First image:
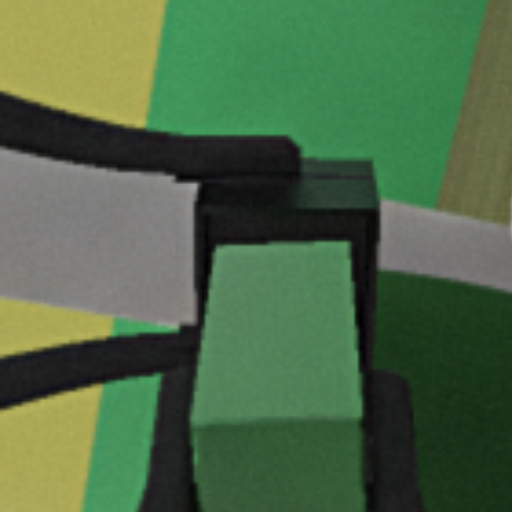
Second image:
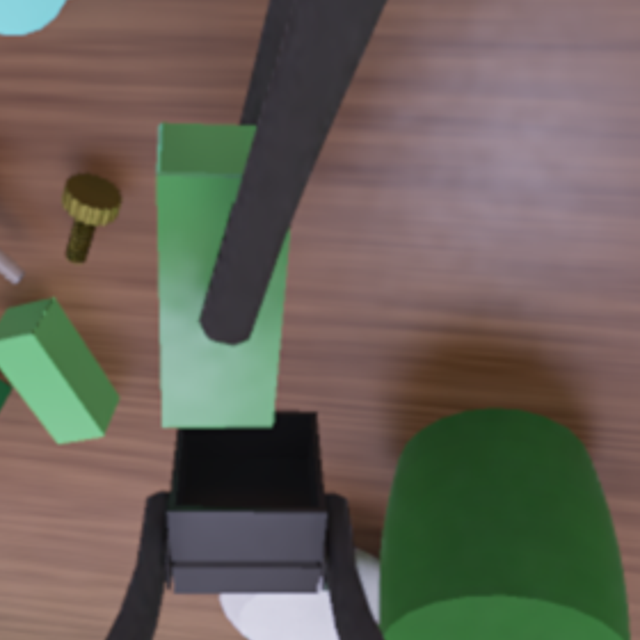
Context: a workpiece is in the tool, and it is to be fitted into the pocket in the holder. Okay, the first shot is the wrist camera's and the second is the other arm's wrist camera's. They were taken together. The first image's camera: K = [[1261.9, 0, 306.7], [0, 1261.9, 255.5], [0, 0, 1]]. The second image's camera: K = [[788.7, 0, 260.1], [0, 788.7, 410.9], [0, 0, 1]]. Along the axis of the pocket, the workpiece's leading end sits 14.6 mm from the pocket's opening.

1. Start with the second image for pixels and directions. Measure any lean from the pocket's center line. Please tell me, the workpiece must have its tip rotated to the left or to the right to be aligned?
To the right.
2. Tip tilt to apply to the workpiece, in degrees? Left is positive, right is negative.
-2°
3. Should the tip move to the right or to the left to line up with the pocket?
Right
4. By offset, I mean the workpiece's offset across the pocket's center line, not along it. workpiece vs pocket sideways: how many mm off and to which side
5.4 mm, left
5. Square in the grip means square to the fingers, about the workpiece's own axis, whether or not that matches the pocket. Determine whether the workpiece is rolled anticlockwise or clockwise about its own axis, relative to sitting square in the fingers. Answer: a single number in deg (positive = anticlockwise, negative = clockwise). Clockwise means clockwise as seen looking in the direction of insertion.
+4
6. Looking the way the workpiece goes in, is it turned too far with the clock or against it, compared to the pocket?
Against it
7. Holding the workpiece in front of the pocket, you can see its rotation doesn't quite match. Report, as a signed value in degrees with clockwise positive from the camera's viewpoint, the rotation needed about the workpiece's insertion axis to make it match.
+4 degrees
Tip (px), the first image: (285, 301)
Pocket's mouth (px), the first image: (285, 292)
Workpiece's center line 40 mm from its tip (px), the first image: (281, 477)
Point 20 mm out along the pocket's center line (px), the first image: (284, 356)
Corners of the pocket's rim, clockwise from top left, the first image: (202, 213), (372, 217), (364, 367), (203, 364)
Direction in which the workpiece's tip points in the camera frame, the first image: [0.00, -0.43, 0.90]
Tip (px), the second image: (215, 394)
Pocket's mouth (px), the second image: (247, 457)
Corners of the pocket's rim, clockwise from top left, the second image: (184, 413), (311, 414), (319, 507), (174, 506)
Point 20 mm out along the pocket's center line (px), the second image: (248, 368)
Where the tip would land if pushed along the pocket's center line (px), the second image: (217, 457)
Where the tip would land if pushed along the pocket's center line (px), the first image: (286, 258)
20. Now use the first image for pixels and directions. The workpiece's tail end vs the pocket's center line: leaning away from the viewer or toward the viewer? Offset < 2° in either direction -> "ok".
Away
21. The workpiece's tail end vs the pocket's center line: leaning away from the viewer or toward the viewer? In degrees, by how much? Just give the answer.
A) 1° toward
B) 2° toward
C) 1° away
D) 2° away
D
